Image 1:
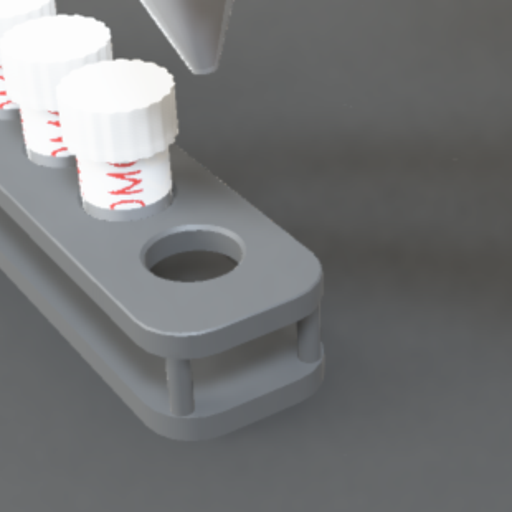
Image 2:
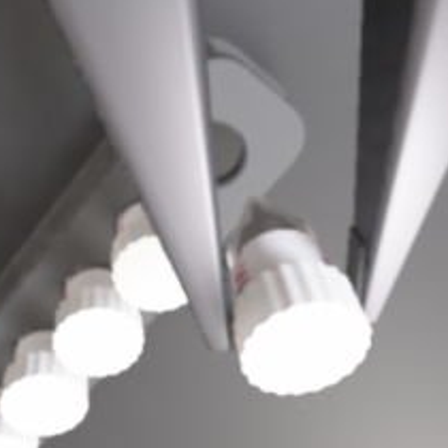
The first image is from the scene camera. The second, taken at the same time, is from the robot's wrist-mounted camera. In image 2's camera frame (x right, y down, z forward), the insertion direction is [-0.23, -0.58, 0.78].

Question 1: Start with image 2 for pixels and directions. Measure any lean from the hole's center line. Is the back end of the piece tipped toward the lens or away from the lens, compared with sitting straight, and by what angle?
Away from the lens, 6.9°

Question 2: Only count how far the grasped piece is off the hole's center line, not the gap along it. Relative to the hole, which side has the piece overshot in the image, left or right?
Right

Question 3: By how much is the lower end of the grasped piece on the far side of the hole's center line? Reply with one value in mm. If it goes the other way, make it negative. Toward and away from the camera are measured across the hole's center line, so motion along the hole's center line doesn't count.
-5.3

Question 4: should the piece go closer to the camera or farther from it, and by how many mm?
farther from the camera, 5.3 mm

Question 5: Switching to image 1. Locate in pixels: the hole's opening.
(193, 252)

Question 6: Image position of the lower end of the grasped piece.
(204, 68)

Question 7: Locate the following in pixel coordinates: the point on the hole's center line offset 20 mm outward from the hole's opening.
(185, 166)

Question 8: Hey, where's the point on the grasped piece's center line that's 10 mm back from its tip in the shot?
(194, 17)

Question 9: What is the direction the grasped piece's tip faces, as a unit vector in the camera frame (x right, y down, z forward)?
[0.16, 0.79, 0.59]

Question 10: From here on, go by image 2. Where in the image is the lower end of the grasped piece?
(255, 204)

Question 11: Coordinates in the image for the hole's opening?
(210, 156)

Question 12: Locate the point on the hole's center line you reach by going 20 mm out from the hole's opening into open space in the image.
(221, 187)

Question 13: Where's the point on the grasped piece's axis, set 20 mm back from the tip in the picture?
(274, 259)

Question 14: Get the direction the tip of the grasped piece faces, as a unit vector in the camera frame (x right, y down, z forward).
[-0.23, -0.68, 0.70]

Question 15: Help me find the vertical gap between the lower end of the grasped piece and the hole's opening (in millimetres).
43.6

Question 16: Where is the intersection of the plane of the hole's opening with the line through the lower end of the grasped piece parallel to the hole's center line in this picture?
(224, 132)

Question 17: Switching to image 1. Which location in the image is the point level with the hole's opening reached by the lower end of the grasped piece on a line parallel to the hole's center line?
(219, 267)

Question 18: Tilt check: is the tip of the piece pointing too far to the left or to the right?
right

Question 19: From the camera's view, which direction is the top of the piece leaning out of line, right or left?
Left
